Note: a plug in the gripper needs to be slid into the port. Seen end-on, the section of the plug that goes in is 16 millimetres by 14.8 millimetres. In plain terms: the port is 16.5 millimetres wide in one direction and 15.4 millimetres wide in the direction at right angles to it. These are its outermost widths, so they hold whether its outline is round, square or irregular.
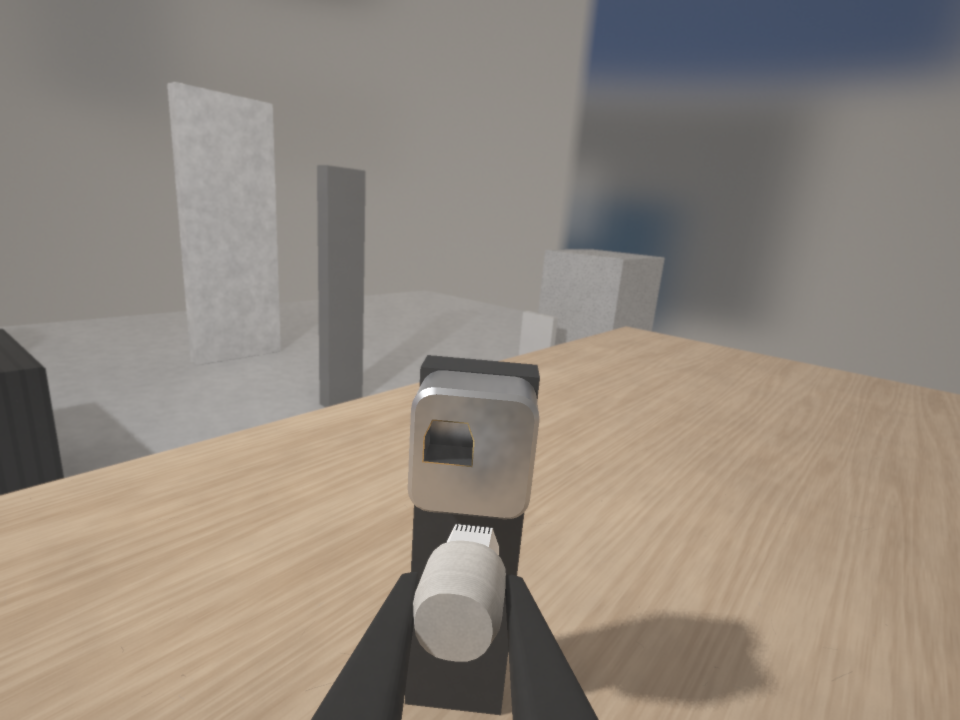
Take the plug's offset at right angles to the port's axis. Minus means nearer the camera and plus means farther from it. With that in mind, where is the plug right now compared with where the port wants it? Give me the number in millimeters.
+21 mm
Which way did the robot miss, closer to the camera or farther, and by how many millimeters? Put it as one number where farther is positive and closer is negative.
+21 mm
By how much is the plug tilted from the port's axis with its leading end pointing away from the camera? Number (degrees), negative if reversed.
6.2
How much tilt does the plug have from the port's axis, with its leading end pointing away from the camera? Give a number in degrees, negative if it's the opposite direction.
6.2
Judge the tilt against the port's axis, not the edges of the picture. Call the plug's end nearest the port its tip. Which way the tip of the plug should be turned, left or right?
It should be turned to the left.
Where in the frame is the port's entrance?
[448, 443]
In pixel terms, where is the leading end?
[472, 548]
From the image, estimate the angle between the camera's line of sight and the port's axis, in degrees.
25.6°
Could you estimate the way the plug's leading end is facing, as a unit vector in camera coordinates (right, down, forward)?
[0.12, -0.16, 0.98]
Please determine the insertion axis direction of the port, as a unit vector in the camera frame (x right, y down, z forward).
[0.06, -0.28, 0.96]
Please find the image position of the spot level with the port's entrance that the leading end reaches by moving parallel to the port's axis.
[477, 503]
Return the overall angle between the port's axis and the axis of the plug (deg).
7.7°
